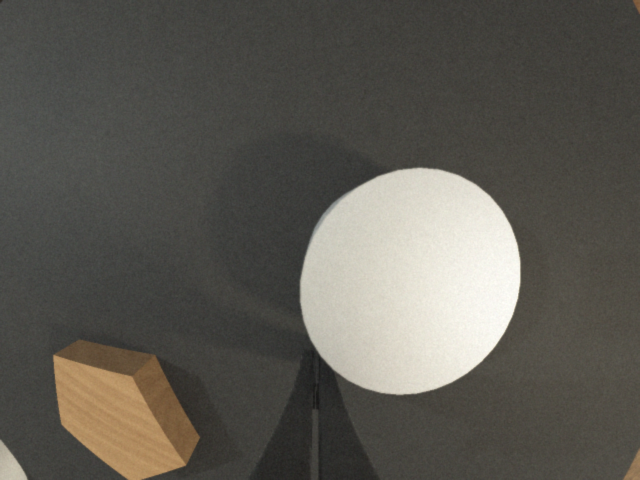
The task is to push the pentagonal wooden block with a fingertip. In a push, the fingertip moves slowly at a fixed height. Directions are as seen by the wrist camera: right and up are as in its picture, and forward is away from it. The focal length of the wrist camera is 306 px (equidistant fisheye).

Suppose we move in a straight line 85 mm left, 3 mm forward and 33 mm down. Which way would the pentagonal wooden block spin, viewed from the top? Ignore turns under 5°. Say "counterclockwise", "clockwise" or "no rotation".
no rotation

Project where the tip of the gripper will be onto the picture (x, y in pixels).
(140, 405)

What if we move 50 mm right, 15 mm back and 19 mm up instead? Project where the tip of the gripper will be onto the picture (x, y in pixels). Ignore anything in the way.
(461, 316)

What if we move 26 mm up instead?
(316, 295)

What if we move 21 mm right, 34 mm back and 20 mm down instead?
(384, 456)
